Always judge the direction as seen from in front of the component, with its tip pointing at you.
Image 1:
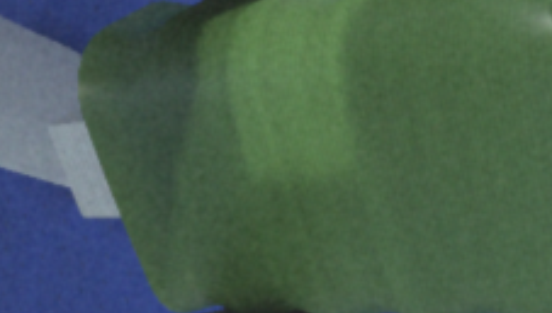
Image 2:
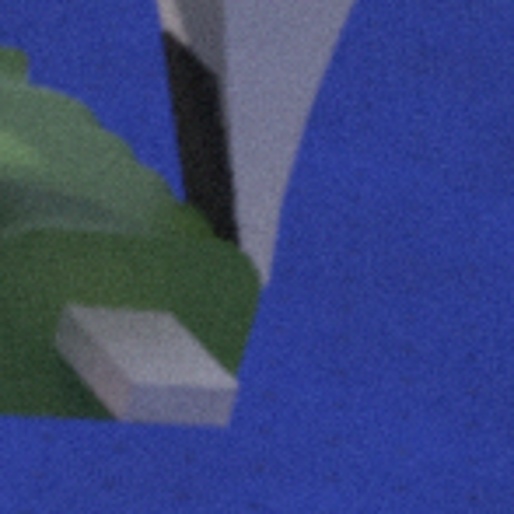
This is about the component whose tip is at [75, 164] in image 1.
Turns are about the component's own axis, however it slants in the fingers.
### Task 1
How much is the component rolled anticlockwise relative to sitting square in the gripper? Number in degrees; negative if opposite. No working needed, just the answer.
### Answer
-26

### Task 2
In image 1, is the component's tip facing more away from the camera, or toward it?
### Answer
away
